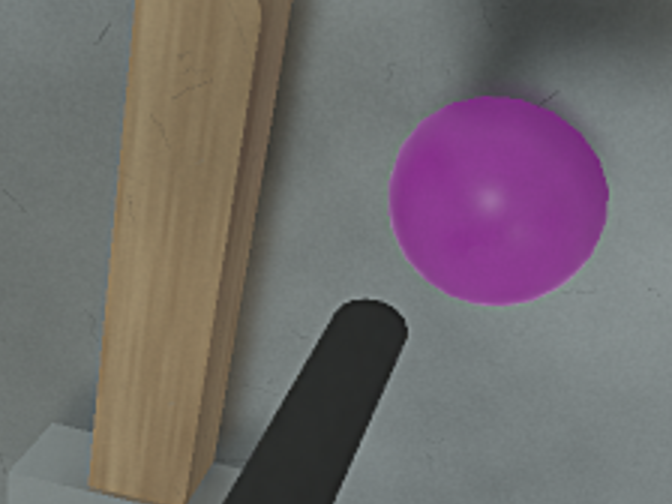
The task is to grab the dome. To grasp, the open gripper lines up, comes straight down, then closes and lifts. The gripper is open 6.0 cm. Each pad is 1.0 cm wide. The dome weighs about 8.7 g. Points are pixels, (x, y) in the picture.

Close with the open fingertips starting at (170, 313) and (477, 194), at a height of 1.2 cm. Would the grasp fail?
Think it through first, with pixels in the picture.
Way in: a finger hits the dome at (486, 223).
Answer: Yes
